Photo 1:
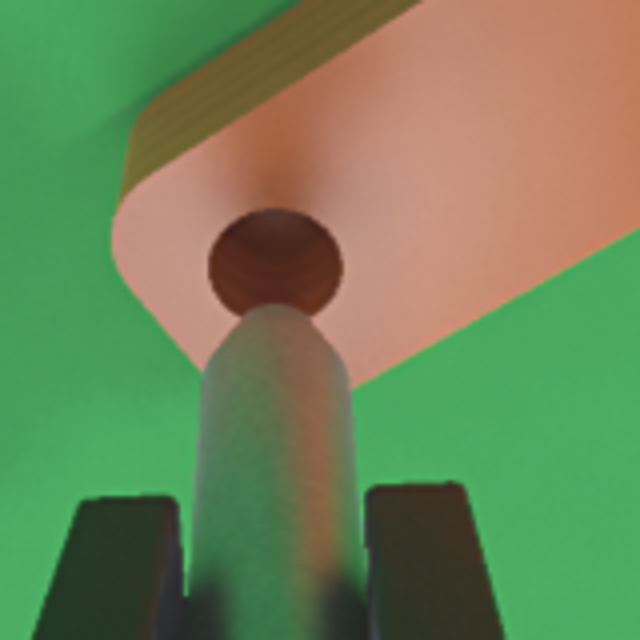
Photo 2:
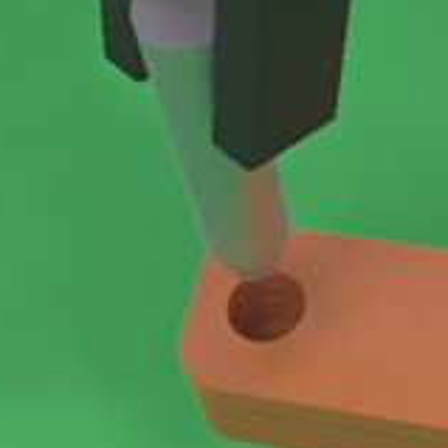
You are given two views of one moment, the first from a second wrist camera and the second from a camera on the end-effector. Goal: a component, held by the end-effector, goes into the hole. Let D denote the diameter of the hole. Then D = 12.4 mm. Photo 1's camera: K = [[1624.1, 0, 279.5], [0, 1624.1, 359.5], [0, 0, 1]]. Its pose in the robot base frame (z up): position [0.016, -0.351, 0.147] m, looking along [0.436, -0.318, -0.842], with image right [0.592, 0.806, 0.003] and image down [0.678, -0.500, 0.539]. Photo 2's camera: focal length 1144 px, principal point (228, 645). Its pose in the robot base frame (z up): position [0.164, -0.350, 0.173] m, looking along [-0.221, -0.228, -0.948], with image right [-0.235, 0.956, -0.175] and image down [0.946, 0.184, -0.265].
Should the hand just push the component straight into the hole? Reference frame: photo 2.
Yes. It's lined up and straight, so guide it straight in.
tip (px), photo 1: (275, 341)
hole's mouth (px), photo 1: (275, 268)
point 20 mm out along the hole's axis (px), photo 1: (275, 390)
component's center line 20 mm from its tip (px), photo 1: (276, 483)
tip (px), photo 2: (253, 259)
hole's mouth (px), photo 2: (266, 306)
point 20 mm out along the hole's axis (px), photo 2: (245, 226)
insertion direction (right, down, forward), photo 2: [0.17, 0.27, 0.95]
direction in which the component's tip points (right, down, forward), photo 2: [0.17, 0.26, 0.95]
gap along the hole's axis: 12 mm
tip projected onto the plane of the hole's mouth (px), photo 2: (265, 306)
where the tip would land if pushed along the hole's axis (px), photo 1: (275, 269)
